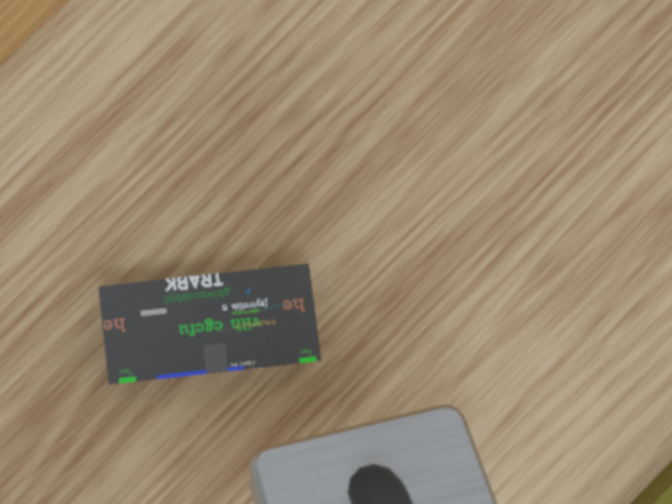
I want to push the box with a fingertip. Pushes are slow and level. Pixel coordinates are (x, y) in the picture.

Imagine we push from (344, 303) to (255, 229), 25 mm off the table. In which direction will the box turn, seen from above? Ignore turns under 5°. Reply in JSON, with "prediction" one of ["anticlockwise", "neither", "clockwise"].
{"prediction": "anticlockwise"}
